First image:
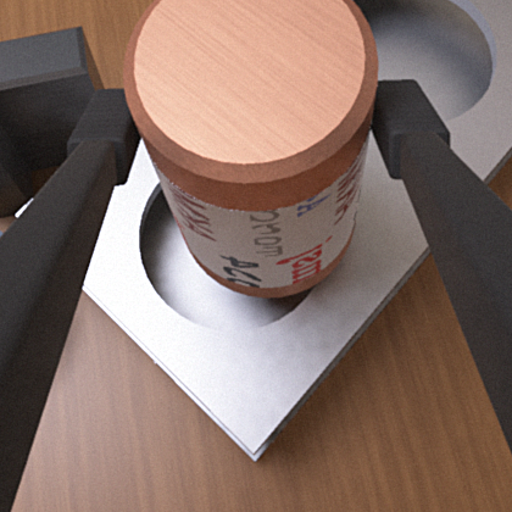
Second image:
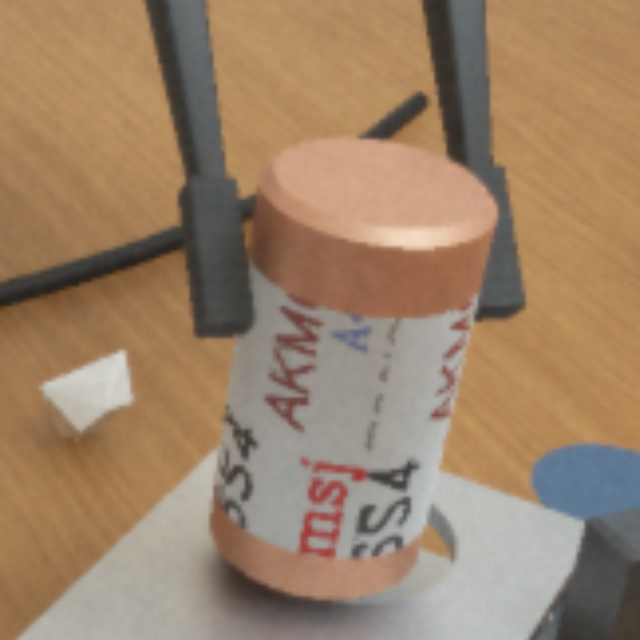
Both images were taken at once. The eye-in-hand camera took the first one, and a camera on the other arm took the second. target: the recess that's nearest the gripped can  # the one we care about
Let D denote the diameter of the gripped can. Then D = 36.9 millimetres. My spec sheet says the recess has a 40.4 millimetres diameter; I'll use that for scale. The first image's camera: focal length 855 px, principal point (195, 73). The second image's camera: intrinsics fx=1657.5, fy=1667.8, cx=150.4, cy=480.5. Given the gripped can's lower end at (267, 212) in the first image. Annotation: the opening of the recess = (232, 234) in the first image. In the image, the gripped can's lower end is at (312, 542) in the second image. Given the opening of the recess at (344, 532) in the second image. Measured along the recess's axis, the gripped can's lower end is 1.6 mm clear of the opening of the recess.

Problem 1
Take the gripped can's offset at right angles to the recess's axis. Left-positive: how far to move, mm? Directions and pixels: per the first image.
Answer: 7.6 mm
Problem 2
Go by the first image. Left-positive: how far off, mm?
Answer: -7.6 mm
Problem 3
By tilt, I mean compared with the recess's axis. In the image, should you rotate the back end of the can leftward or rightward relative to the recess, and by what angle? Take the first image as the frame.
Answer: Rightward, 2°
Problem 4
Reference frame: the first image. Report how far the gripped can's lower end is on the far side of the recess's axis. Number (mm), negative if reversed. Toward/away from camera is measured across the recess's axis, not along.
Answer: 3.7
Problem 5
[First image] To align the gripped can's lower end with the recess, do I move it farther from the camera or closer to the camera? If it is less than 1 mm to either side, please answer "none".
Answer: Closer
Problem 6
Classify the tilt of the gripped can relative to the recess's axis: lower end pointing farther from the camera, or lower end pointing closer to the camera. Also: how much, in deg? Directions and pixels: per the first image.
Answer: 0°
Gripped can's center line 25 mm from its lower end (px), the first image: (261, 169)
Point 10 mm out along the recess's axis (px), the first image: (230, 218)
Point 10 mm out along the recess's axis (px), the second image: (351, 486)
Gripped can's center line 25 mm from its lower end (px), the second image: (334, 421)
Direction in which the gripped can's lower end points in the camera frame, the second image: [-0.10, 0.82, 0.56]
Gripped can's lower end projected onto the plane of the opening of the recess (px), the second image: (311, 549)
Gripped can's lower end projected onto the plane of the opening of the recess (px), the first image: (267, 215)
